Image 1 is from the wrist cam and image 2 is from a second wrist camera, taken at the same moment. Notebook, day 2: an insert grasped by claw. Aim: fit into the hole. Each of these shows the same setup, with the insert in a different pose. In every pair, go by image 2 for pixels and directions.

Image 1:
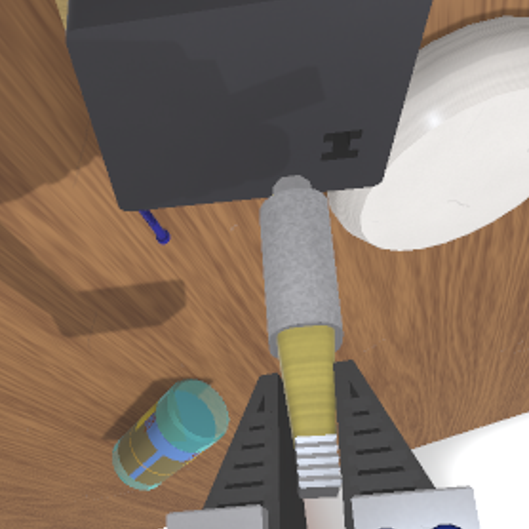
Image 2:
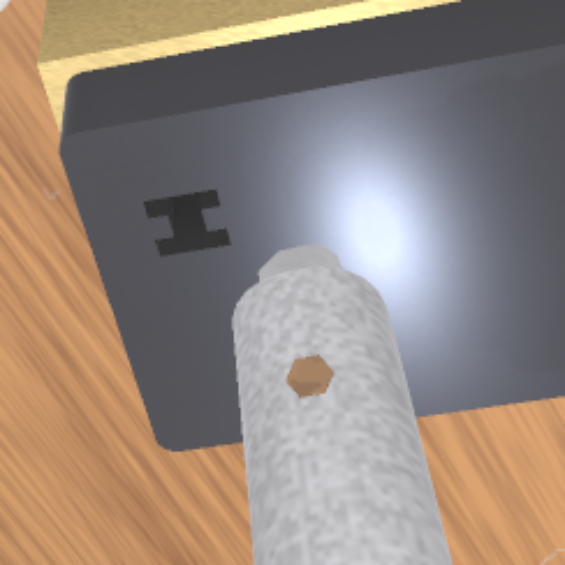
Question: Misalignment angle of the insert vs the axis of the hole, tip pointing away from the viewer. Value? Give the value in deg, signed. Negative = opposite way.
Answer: 0
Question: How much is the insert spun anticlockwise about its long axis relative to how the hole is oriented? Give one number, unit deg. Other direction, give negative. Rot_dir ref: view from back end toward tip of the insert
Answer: 4
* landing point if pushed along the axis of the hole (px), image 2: [291, 202]
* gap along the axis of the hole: 0.0081 m

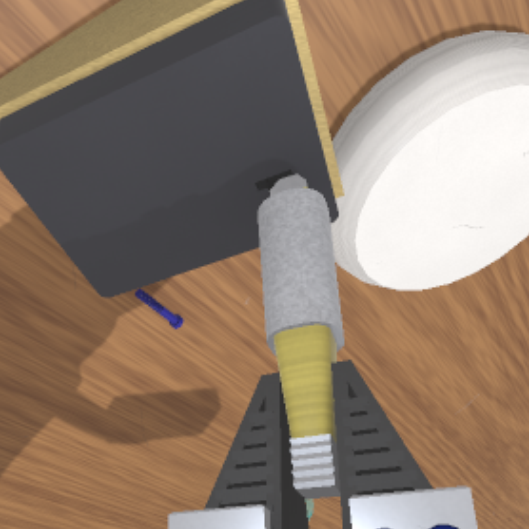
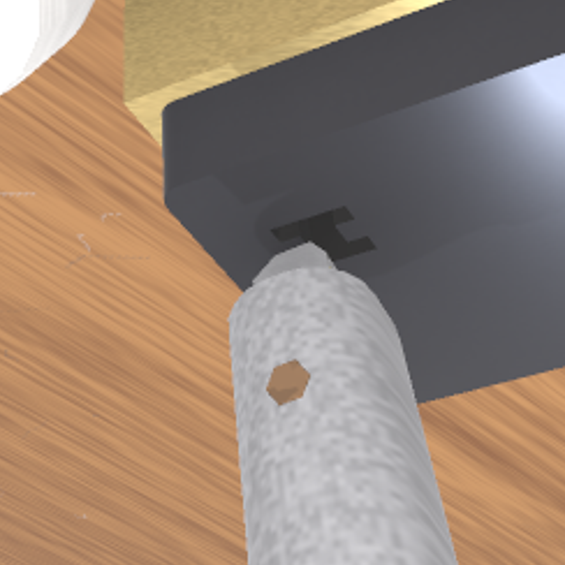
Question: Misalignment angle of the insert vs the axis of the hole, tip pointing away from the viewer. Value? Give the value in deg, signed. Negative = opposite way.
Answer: 12
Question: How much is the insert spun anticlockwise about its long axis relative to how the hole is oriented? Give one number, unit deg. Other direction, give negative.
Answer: 0
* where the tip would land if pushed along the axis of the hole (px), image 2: [300, 255]
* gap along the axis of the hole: 0.0007 m

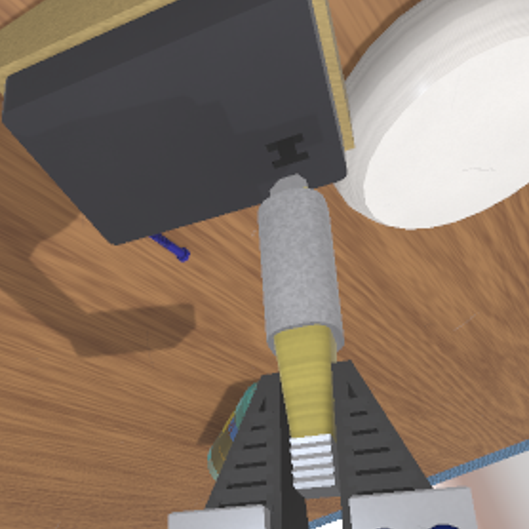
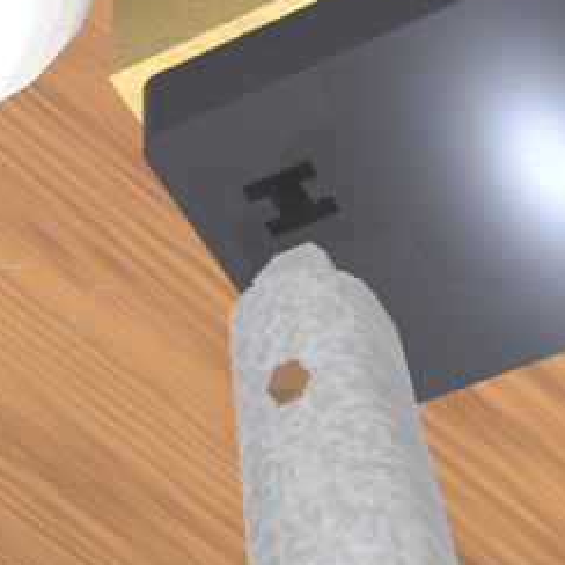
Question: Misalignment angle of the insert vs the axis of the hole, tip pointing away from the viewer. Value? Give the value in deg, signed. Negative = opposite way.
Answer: 0
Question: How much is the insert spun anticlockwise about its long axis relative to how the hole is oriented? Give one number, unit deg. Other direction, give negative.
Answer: 0
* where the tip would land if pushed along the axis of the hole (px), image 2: [290, 199]
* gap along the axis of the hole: 0.0086 m

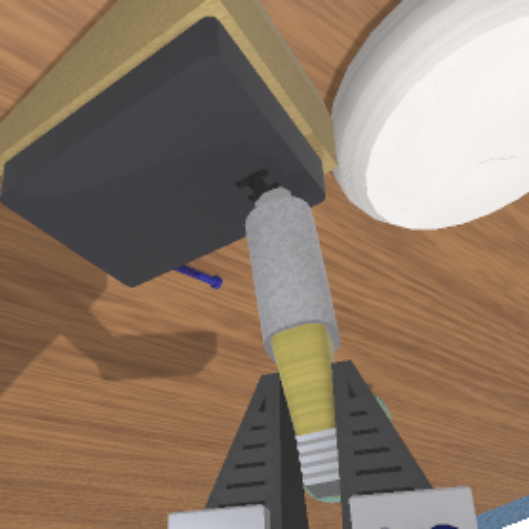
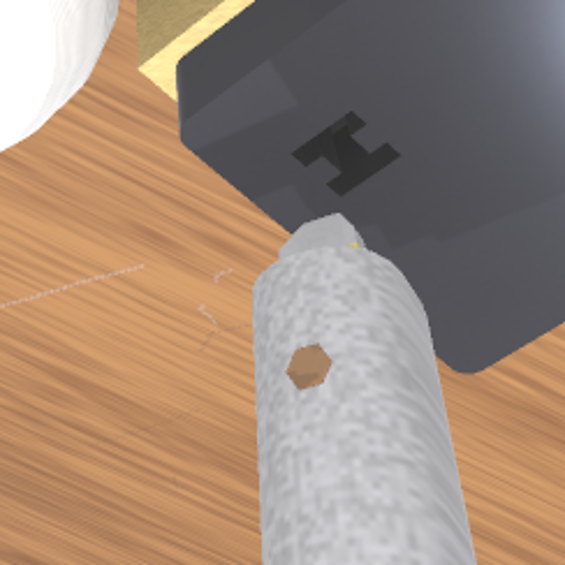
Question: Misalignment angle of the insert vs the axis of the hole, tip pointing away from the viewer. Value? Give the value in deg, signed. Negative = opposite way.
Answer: -3
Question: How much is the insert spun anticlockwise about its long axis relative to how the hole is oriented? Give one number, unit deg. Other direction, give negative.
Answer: -14
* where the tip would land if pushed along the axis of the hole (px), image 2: [319, 184]
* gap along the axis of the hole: 0.0062 m

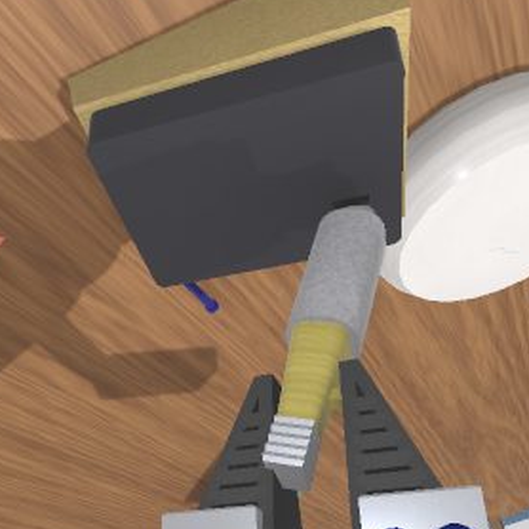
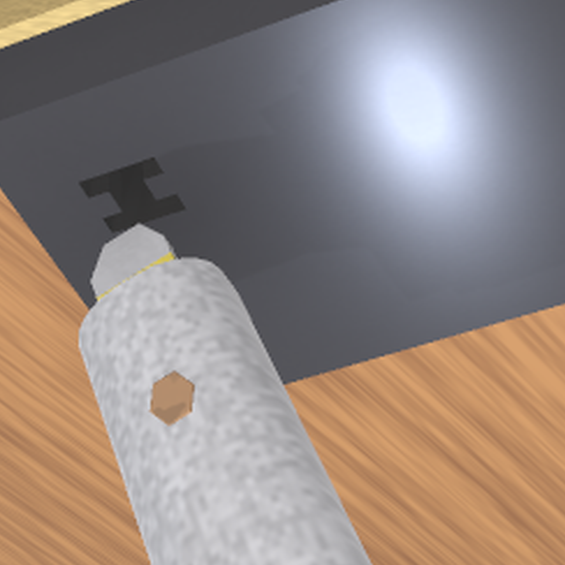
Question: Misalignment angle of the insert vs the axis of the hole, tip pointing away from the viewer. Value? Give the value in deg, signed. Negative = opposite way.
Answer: -2
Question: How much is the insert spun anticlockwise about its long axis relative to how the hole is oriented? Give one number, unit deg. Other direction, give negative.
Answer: 1
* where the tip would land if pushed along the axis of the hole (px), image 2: [128, 216]
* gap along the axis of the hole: 0.0033 m
